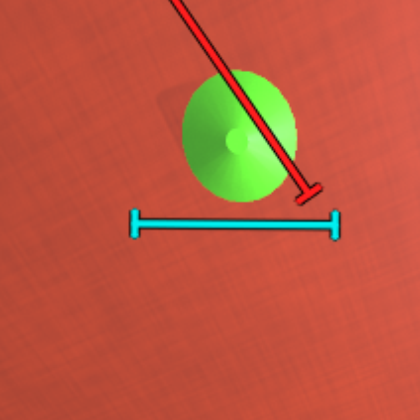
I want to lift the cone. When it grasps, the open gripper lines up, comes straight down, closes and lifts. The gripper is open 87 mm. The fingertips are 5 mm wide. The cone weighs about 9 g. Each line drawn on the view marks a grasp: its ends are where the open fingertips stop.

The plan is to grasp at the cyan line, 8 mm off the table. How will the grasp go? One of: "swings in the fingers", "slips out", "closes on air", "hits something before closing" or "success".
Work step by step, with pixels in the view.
Open fingertips: (134, 223) and (335, 225)
Way in: clear.
Between the pads: nothing. They close 17 mm to the side of it.
Answer: closes on air
